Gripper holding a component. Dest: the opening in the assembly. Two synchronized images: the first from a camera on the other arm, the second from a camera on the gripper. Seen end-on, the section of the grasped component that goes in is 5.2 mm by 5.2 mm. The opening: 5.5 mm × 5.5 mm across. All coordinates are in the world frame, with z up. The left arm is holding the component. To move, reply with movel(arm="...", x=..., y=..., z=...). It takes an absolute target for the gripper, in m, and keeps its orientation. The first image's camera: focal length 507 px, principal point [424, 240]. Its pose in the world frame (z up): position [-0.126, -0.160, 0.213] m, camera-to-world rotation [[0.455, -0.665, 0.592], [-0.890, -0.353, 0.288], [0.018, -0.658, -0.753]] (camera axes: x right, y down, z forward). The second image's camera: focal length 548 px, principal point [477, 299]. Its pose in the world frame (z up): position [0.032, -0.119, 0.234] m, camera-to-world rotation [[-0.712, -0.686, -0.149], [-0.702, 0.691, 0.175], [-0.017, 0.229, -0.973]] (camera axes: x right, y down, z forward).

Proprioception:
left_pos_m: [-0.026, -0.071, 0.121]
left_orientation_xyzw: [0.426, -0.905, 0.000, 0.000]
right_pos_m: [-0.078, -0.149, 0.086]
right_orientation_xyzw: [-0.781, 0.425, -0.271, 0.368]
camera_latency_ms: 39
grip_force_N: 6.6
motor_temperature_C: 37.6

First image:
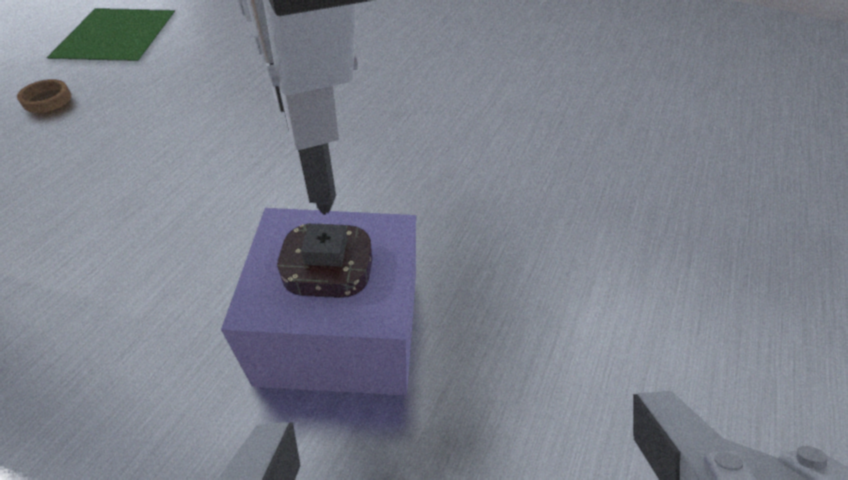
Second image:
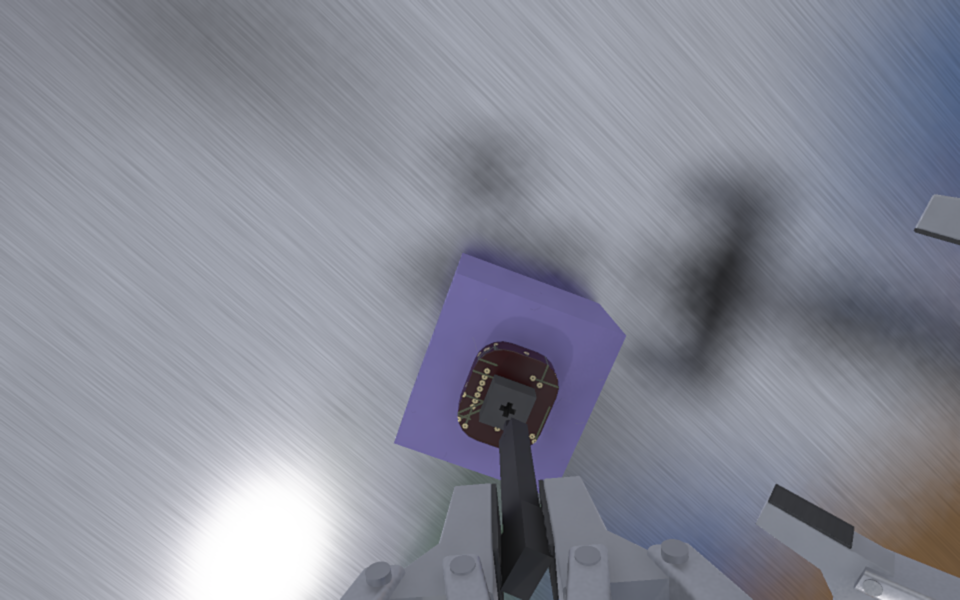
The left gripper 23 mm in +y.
movel(arm="left", x=-0.026, y=-0.048, z=0.121)
